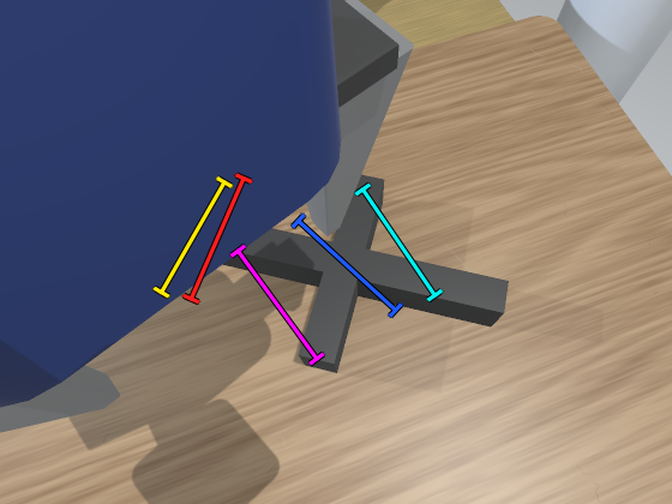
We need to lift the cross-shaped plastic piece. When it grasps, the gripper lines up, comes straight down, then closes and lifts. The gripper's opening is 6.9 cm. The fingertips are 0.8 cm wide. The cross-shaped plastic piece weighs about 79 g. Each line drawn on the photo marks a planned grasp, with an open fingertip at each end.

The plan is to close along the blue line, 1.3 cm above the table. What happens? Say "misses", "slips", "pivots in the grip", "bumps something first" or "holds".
holds
